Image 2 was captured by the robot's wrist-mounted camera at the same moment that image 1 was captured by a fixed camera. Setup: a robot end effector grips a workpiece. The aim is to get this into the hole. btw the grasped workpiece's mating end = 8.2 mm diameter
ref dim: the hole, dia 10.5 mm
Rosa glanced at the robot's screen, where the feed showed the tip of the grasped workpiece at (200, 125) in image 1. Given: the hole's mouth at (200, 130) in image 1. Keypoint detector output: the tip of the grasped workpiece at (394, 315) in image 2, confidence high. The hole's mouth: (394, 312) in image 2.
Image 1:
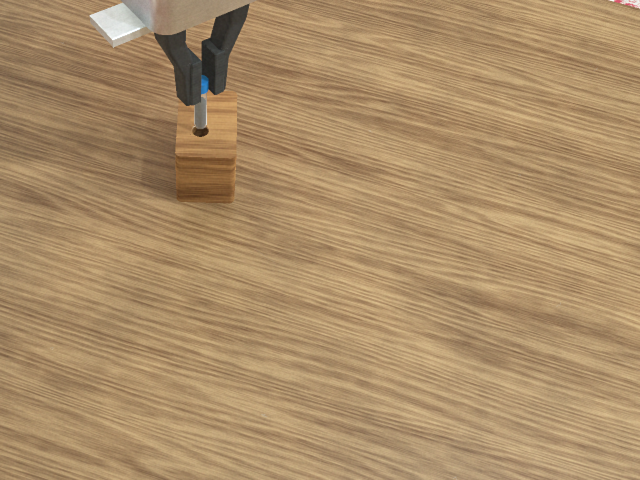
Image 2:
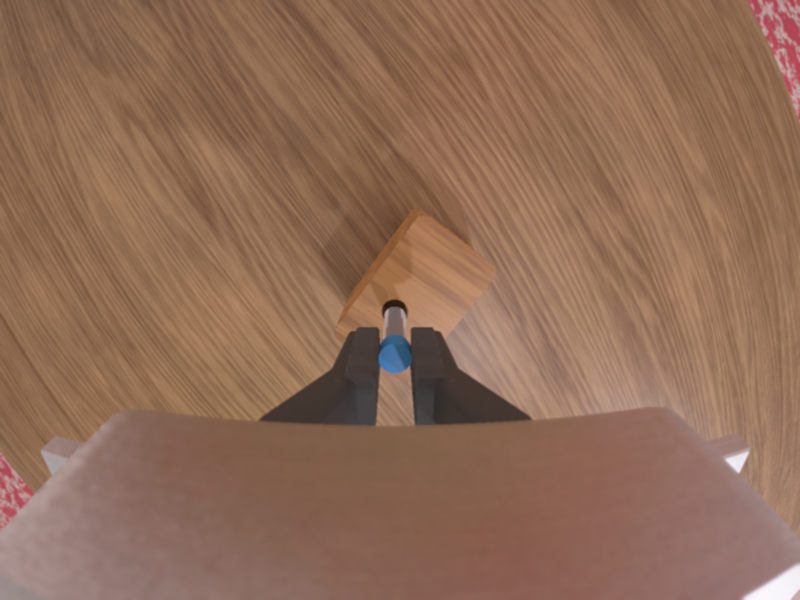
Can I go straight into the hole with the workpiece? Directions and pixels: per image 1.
Yes. It's lined up and straight, so push it straight in.
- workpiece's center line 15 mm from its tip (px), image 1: (200, 108)
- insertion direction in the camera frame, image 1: [-0.10, 0.61, 0.78]
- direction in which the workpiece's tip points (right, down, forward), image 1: [-0.10, 0.61, 0.78]
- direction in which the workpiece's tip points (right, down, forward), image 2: [0.00, -0.27, 0.96]
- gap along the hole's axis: 5 mm
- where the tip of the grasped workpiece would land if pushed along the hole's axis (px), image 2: (394, 312)
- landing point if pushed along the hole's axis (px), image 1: (200, 130)
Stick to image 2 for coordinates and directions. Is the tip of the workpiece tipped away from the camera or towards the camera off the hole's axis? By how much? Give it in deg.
0.0°
